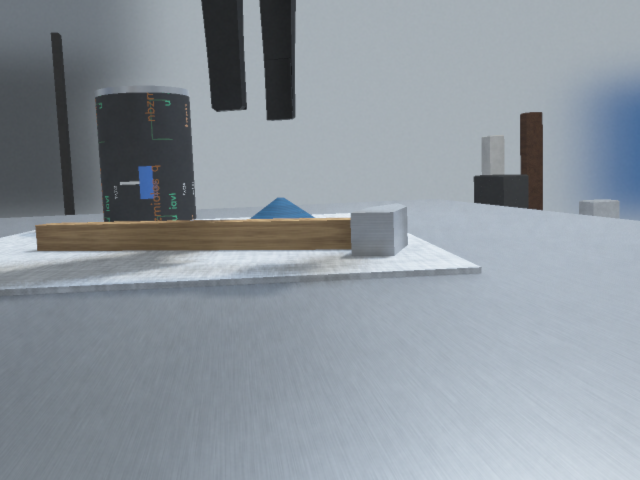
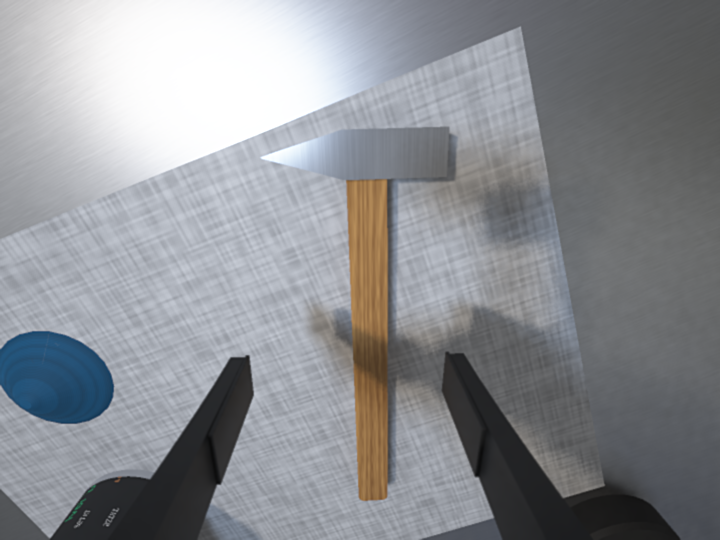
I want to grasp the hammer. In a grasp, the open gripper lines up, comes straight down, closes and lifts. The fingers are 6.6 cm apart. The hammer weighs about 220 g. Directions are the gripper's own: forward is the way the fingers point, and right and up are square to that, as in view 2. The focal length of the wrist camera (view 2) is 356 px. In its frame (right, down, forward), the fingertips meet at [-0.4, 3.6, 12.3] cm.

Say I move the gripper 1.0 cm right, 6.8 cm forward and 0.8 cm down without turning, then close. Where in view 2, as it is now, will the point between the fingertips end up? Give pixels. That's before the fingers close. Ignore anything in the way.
[366, 307]

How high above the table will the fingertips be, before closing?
0.3 cm

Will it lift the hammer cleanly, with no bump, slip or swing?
Yes

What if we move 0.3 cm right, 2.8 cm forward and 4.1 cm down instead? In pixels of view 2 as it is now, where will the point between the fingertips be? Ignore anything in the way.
[356, 412]

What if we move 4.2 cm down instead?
[349, 466]

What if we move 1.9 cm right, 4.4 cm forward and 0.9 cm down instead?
[387, 331]

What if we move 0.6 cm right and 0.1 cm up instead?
[365, 369]

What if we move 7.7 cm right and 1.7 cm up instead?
[576, 327]

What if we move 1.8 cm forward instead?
[348, 344]
